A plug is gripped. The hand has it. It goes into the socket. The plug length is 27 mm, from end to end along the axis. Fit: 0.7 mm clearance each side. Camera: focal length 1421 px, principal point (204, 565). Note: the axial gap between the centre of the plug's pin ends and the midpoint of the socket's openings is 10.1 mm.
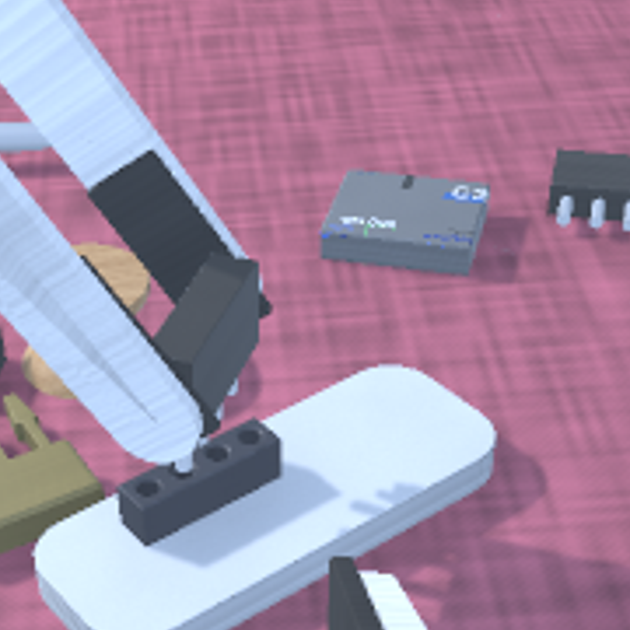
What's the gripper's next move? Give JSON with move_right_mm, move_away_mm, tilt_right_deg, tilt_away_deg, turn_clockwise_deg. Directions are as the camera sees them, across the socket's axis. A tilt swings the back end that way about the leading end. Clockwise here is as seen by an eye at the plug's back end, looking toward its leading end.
{"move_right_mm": -1.8, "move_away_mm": 2.6, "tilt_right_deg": -1, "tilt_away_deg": -1, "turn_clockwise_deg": 34}
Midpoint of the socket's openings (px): (200, 460)
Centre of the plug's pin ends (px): (207, 427)
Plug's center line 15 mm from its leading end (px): (204, 361)
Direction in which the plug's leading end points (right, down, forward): [0.03, 0.72, 0.69]
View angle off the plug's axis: 51.7°
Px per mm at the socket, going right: 5.2
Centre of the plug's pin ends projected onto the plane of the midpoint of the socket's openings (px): (209, 468)
